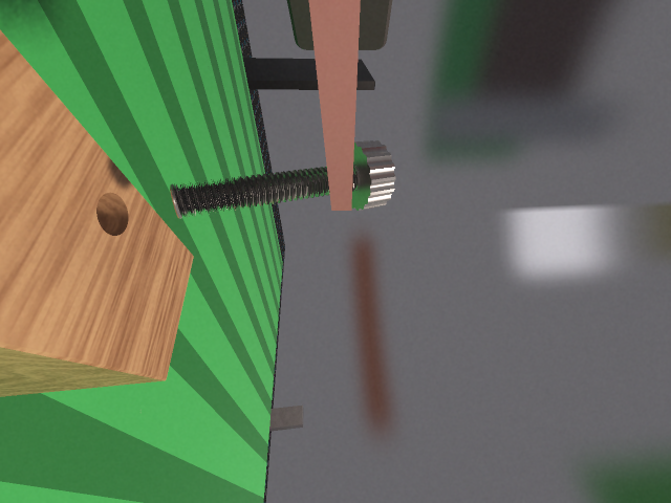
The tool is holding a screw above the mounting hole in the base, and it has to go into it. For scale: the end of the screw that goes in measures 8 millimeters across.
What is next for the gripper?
Tilt the screw's back end 6.9 degrees toward the bottom of the picture and 20.3 degrees toward the viewer, pivoting on its tip. Move the screw 2.1 mm toward the bottom of the picture and 1.6 mm toward the viewer. Then slide it straight in.
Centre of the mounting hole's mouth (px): [113, 214]
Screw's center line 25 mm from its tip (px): [286, 186]
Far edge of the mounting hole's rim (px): [128, 213]
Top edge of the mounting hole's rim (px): [110, 192]
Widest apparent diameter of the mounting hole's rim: 44 px
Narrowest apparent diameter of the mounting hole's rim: 31 px
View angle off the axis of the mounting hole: 56.2 degrees
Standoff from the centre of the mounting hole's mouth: 11.5 mm
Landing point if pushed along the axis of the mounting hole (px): [117, 203]
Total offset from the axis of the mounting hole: 2.7 mm
